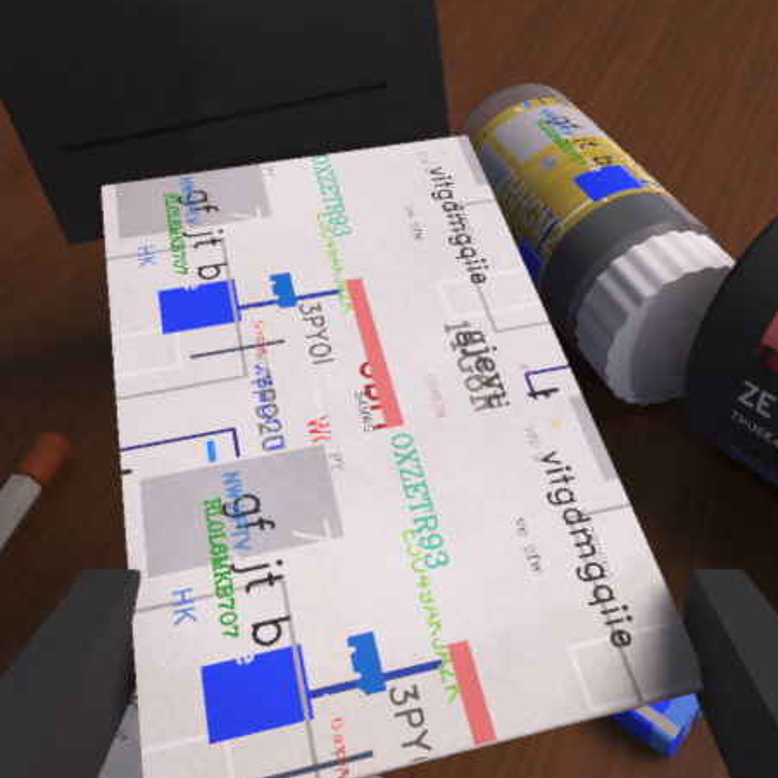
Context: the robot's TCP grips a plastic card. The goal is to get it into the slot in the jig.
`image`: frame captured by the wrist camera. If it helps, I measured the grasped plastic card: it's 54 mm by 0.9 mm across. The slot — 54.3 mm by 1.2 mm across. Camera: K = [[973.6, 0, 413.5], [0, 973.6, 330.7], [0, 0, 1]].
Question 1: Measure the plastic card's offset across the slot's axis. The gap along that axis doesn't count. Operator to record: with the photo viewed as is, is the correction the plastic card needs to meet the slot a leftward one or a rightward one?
Leftward

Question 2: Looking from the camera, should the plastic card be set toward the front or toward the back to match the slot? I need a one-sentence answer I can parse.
It should be set toward the back.

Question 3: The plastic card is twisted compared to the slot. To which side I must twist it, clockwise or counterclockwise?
Counterclockwise

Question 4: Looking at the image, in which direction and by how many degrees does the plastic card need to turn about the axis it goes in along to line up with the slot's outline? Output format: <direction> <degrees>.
counterclockwise 7

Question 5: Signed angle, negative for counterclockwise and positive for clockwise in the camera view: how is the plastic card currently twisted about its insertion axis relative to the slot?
7°

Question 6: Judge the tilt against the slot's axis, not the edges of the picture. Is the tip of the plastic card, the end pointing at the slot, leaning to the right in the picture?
No

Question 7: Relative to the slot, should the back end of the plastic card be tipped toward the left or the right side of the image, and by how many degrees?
Toward the left side, 3 degrees

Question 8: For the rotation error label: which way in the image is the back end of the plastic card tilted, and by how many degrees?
Right, 3°

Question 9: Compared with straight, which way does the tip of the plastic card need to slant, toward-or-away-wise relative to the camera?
Away from the camera

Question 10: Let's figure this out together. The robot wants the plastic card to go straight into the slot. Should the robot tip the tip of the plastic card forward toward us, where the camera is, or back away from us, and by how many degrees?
Back away from us, 8 degrees.
